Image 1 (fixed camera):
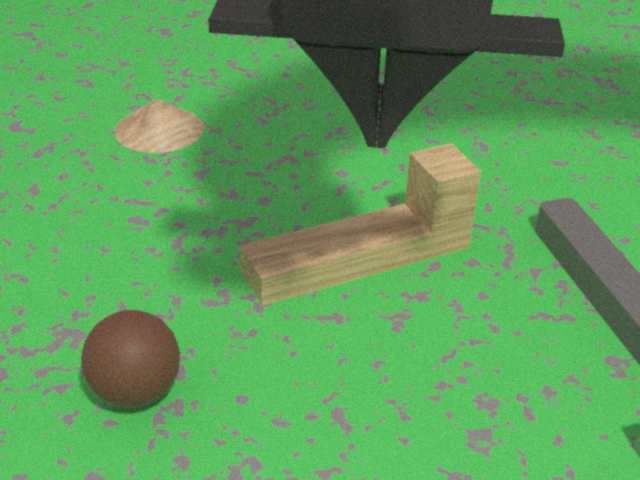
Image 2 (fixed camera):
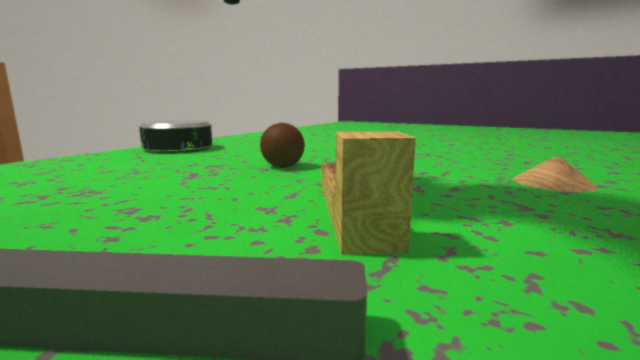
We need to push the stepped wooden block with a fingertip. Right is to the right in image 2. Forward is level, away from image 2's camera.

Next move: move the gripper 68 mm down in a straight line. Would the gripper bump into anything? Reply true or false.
false
